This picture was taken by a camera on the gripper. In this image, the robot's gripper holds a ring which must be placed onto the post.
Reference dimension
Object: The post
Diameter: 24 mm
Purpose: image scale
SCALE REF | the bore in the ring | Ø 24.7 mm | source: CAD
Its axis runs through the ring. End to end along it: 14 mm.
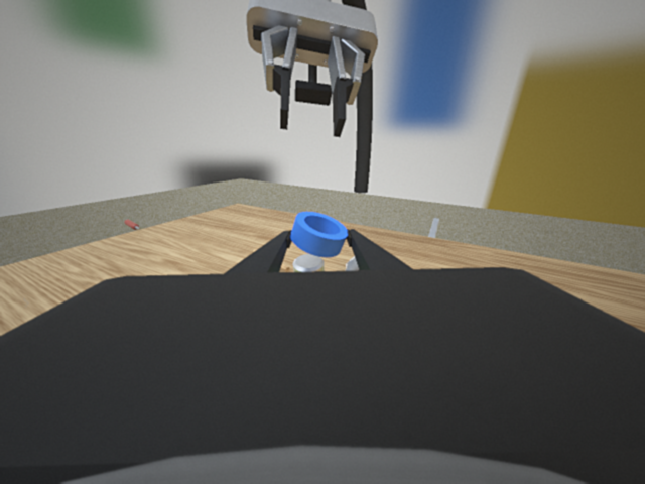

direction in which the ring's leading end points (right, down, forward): [-0.32, 0.83, 0.46]
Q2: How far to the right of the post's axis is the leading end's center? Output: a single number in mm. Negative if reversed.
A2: 6.2
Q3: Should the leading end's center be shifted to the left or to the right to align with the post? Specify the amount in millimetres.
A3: 6.2 mm left
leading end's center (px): (315,242)
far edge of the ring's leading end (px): (315,230)
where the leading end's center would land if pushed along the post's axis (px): (317,269)
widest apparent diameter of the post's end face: 26 px
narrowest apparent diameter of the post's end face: 14 px
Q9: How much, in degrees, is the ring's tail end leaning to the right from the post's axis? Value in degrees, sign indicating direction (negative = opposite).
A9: 20
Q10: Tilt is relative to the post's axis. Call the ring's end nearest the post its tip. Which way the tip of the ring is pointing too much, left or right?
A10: It points too much to the left.
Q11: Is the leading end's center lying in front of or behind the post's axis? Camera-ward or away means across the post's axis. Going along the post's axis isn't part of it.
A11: in front
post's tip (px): (308,260)
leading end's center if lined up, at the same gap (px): (306,234)
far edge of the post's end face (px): (308,254)
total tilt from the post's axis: 20°
